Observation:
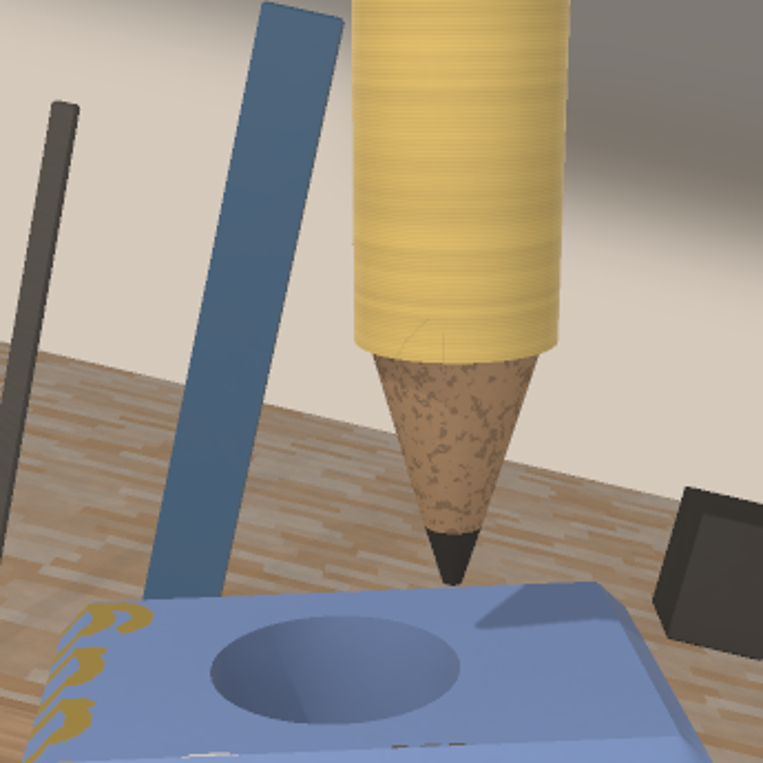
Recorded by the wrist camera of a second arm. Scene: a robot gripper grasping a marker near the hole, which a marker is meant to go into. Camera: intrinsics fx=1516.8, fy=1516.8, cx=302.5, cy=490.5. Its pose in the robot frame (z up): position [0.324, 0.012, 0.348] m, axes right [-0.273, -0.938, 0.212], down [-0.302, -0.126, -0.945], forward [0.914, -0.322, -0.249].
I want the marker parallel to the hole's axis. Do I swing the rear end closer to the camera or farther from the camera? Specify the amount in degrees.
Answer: 0°
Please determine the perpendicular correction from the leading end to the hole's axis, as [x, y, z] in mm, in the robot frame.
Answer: [-2.0, 9.6, -2.5]
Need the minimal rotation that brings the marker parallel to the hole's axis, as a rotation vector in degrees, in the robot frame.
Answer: [-1, 0, 0]
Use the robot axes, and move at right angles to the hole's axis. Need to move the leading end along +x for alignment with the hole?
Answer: no
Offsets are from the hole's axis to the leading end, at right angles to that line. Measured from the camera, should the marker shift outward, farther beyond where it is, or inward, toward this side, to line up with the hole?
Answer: Inward
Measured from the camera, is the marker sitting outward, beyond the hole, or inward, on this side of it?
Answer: Outward
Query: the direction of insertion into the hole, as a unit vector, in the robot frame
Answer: [0.00, -0.26, -0.97]
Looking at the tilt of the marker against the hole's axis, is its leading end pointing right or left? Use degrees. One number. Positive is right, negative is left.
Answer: -1
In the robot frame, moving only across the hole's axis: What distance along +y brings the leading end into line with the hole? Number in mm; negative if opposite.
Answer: 9.6
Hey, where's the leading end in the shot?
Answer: (452, 582)
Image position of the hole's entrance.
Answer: (335, 666)
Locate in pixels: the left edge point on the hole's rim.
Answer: (211, 667)
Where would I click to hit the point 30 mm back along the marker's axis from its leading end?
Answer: (457, 175)
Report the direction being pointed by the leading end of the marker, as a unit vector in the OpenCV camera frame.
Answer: [0.02, 0.95, 0.32]
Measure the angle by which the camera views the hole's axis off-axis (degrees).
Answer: 65°
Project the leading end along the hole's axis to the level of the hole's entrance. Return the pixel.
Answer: (452, 635)
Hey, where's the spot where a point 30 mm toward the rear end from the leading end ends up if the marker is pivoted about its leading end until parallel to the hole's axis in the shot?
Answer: (450, 175)
